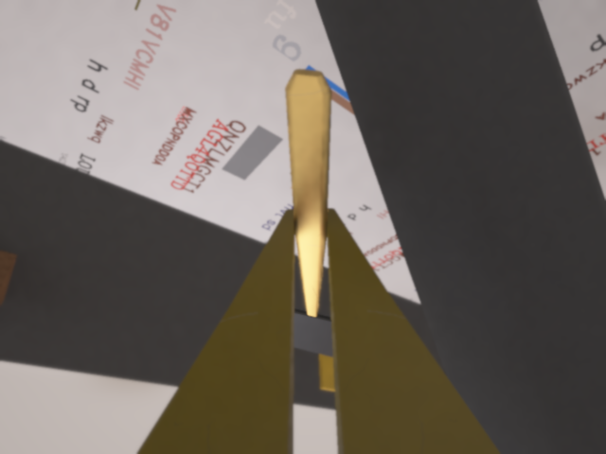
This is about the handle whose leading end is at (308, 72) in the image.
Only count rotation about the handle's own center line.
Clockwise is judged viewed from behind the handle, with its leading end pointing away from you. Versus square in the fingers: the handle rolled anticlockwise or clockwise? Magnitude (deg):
16° anticlockwise
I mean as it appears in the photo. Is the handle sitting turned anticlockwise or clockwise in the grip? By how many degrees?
16° clockwise
